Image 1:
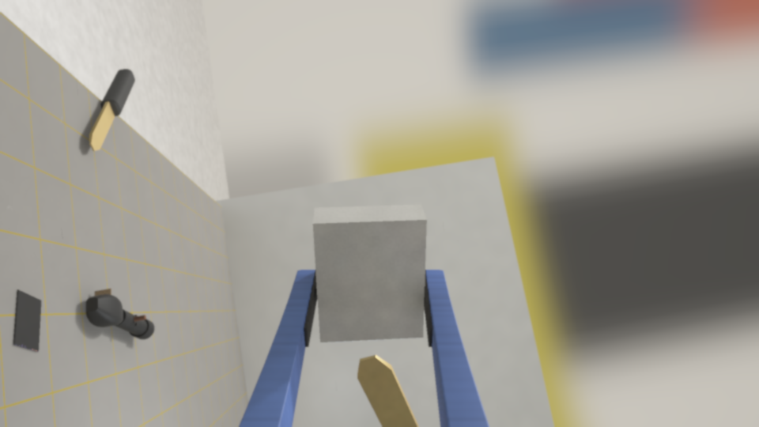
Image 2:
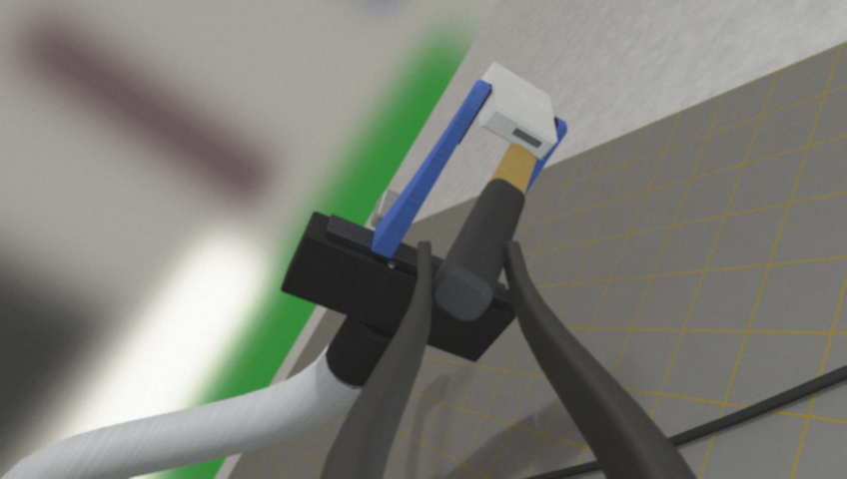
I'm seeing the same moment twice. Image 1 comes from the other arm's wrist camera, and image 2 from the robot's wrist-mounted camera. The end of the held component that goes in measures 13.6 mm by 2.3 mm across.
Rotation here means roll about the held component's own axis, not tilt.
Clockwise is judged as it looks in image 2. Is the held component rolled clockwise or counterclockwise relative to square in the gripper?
Clockwise

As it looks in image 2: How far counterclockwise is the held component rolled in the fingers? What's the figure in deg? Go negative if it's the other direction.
-29

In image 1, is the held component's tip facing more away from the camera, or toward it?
Toward

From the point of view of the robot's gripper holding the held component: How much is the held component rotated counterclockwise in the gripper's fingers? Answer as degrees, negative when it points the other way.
-29
